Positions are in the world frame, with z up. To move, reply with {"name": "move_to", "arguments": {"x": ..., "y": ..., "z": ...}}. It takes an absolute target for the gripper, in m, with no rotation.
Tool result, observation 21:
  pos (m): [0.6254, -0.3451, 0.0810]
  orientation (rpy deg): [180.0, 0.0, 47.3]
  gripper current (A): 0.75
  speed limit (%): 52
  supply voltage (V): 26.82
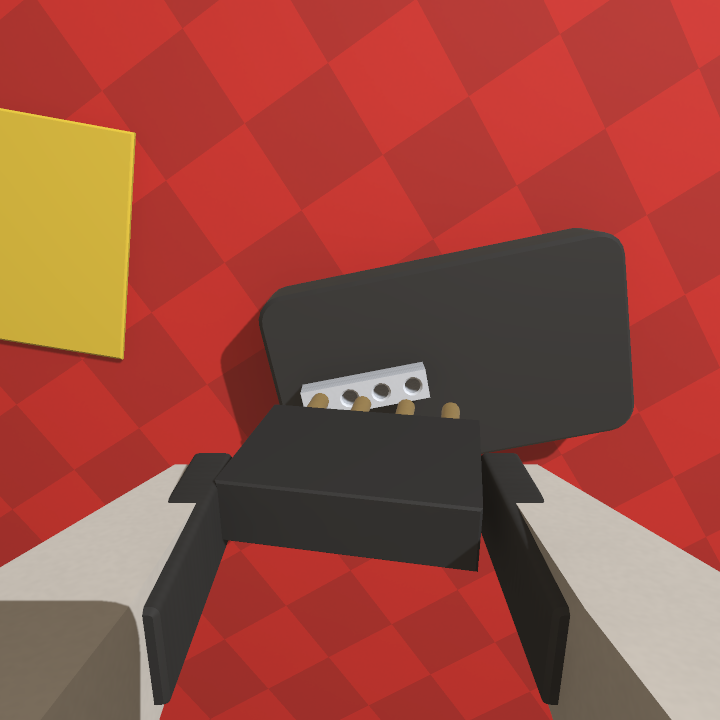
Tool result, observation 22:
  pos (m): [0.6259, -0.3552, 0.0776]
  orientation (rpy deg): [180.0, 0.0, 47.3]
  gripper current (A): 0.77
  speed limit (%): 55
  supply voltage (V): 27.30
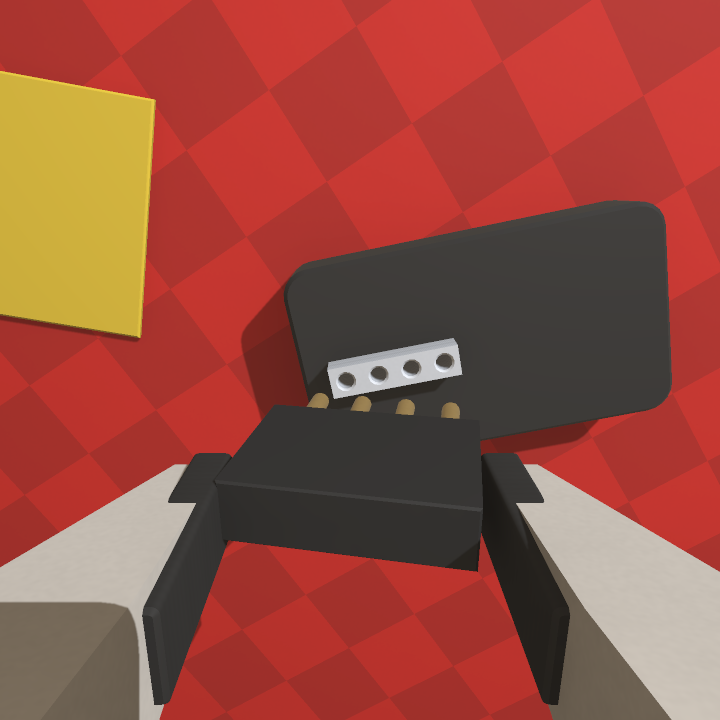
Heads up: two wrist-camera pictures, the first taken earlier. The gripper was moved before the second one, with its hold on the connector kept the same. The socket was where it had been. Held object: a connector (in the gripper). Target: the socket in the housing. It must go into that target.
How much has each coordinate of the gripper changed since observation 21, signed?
[0.0005, -0.0101, -0.0034]

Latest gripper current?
0.77 A

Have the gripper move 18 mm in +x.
{"name": "move_to", "arguments": {"x": 0.6439, "y": -0.3552, "z": 0.0776}}
